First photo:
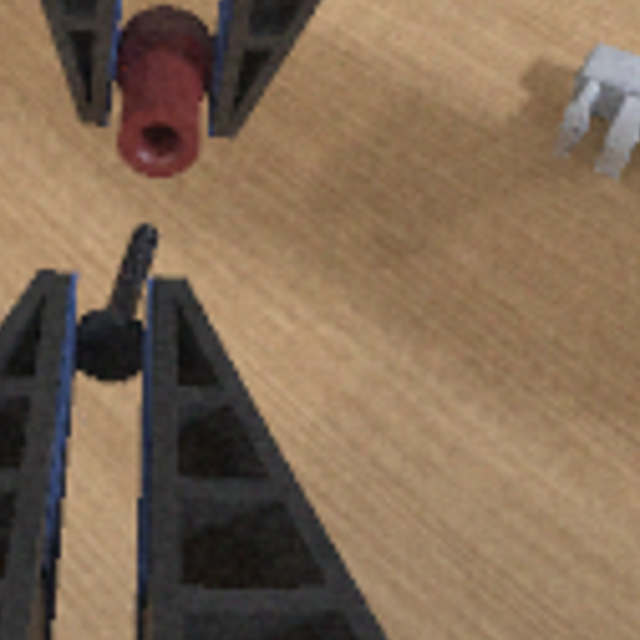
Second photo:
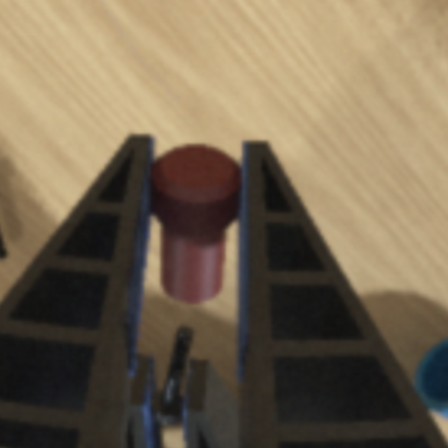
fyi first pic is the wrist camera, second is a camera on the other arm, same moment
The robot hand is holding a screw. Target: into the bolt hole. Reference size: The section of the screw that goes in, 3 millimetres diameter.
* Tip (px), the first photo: (146,235)
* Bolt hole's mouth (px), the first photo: (159,144)
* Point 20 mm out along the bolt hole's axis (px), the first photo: (151,252)
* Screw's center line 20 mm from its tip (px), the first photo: (111,339)
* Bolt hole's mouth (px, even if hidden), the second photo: (191,281)
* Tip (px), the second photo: (185,330)
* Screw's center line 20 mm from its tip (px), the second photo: (168,403)
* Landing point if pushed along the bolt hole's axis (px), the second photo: (188,273)
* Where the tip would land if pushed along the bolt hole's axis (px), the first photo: (152,156)
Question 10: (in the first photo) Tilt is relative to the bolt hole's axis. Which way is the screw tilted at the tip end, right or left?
Right
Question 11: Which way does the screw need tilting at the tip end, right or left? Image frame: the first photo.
Left
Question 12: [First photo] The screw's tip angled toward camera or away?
away
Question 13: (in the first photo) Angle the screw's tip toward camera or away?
toward
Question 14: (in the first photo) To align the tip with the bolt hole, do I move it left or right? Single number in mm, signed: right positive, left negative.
0.7
